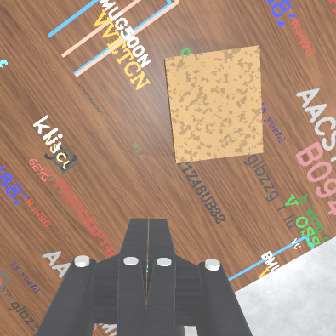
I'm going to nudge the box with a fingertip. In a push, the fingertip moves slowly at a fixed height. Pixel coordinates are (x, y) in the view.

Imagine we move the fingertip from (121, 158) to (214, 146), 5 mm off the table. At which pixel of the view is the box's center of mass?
(213, 106)

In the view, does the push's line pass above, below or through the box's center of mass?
Below it

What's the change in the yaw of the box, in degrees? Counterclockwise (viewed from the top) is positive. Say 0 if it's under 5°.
34
